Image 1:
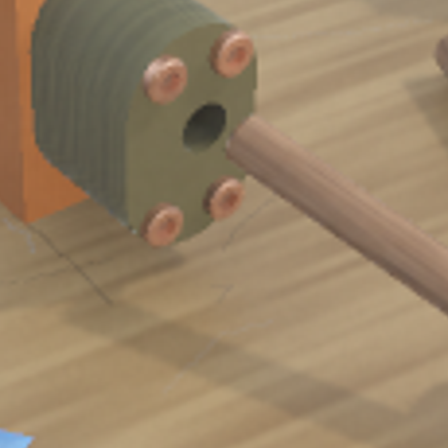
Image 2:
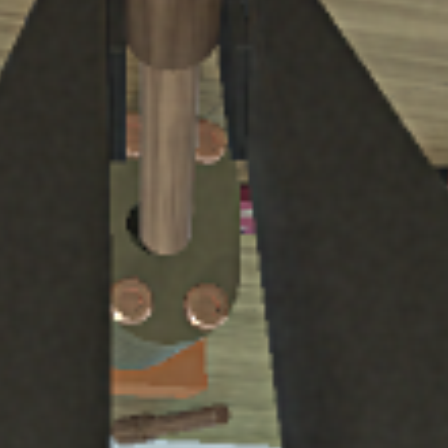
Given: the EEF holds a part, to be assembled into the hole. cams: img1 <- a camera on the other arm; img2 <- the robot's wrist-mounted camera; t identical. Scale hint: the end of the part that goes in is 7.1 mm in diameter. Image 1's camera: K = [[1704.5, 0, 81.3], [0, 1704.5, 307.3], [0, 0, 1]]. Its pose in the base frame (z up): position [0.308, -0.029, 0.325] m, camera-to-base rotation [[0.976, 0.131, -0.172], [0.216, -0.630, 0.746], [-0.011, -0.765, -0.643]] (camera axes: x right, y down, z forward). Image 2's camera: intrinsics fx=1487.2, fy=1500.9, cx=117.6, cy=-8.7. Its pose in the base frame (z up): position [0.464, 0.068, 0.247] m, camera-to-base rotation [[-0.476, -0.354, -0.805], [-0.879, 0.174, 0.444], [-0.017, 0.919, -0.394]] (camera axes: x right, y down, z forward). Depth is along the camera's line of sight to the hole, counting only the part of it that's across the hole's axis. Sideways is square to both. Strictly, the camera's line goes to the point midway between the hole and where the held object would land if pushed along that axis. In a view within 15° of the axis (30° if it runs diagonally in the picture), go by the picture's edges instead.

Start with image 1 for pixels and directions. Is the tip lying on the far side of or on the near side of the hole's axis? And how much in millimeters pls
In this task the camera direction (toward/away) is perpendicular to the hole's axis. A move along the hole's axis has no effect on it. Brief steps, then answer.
Image 1: tip at [238, 134], hole at [204, 128]
Image 2: tip at [165, 233], hole at [152, 225]
Let g be the gap along the axis, d the offset away from image 1's camera, and s the offset downward in image 1
s ≈ -2.0 mm
In image 1 it looks 4.2 mm out along the axis: 0.77 g + 0.64 d = 4.2
In image 2 it looks 1.9 mm across the axis (down is positive): -1.0 d + 0.01 s = 1.9
Solving: g = 7.1 mm, d = -1.9 mm
=> Near side, 1.9 mm

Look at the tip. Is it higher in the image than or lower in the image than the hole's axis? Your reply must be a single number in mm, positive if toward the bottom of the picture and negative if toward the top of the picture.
-2.0

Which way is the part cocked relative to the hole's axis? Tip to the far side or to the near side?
Near side

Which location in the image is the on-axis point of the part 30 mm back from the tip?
[422, 264]

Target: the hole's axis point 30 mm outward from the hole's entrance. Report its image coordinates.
[353, 237]

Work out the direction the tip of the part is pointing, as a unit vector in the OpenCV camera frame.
[-0.75, -0.58, 0.33]

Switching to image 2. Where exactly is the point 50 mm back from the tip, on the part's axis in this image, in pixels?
[172, 15]

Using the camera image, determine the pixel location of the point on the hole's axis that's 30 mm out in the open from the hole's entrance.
[216, 167]

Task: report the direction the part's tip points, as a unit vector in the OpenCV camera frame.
[0.01, 0.60, 0.80]

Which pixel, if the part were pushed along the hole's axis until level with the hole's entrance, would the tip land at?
[151, 245]

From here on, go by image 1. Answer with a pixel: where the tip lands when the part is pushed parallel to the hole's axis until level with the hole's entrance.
[205, 110]
